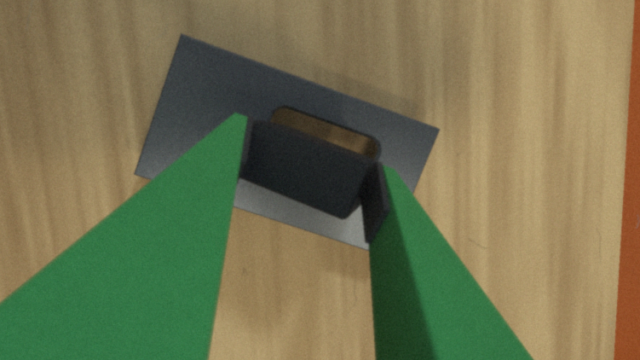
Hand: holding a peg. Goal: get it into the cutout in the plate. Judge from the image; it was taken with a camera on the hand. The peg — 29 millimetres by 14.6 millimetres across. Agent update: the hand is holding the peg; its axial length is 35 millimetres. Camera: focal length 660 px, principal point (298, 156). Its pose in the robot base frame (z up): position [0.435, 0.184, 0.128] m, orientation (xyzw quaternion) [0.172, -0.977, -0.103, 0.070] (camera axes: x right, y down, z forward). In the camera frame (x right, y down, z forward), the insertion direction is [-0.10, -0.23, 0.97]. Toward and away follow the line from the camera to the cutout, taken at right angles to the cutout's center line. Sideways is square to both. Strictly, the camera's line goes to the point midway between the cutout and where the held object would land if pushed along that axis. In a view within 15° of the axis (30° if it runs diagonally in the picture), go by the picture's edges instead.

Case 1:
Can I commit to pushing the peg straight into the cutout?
Not yet. Swing the peg's back end 8° to the right and 19° further from the camera, pivoting on its leading end. Move the peg 1.6 mm nearer to the camera. Then slide it straight in.
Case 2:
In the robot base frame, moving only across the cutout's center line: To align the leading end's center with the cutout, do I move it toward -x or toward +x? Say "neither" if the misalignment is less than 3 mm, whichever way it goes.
neither
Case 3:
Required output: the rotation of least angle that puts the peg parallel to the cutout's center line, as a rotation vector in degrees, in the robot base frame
[-6, -19, 0]
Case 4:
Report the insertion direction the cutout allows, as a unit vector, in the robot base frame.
[0.00, 0.00, -1.00]
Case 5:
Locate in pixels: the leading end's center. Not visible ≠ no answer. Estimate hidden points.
(321, 166)
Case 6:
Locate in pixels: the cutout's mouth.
(318, 154)
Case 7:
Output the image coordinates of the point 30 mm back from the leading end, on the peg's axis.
(303, 168)
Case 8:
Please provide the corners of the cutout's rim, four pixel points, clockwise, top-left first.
(276, 105), (382, 143), (358, 200), (254, 165)
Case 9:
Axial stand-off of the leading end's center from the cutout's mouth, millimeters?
Unclear from nearly end-on: roughly 0 to 17 mm. A side view would settle it.
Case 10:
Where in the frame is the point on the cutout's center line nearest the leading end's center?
(321, 159)
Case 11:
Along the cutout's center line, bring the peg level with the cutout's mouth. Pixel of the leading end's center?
(318, 160)
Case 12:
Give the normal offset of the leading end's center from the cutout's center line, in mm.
2.0 mm
